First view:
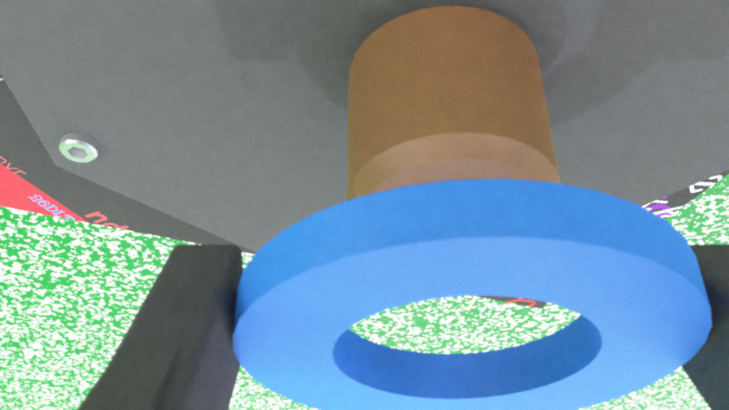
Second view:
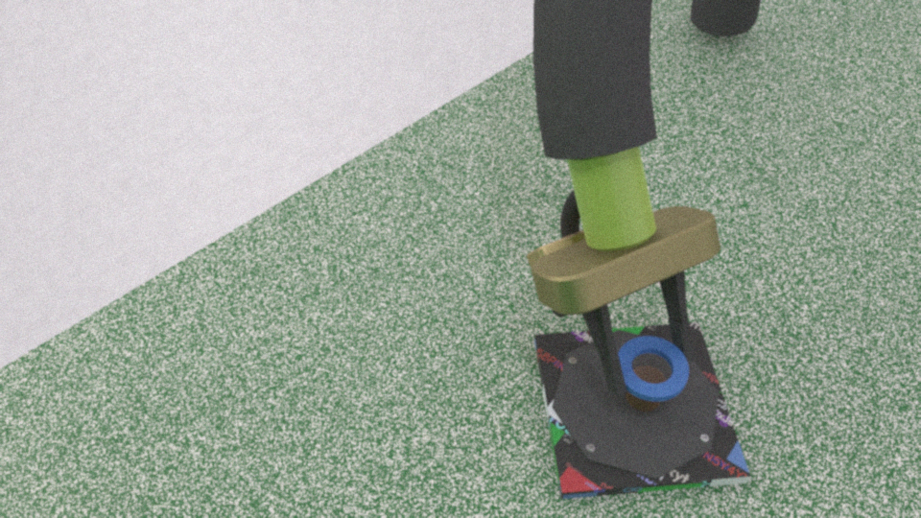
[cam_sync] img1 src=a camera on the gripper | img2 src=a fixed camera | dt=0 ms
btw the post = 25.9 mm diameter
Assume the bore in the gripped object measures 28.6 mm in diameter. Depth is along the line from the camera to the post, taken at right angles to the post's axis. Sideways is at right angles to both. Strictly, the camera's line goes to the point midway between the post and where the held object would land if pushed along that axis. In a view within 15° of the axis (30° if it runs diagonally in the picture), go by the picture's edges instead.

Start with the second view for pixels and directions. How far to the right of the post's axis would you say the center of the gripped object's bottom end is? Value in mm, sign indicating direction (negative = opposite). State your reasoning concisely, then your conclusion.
Leading end at (651, 370), post at (648, 379)
Gap along the axis ≈ 12.3 mm
Pushed straight on, it lands at (648, 379)
Its miss has a component of 0.0 px right
Scale that way ≈ 1.46 px/mm
Offset = 0.0 / 1.46 = 0.0 mm
Answer: 0.0
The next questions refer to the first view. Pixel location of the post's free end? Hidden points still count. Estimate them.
(453, 212)
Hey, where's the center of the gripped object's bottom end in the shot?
(461, 305)
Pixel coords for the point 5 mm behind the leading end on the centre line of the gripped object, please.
(464, 347)
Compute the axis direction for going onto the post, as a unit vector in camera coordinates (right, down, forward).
[0.00, -0.83, 0.55]
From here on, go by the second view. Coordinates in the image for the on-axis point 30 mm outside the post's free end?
(655, 356)
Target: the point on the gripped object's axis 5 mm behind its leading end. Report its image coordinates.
(652, 366)
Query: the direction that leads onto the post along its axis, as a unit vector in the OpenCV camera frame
[0.01, 0.65, 0.76]
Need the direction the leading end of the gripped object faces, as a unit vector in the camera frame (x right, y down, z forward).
[0.01, 0.65, 0.76]
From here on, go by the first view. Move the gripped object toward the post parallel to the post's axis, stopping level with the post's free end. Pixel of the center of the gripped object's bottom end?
(453, 212)
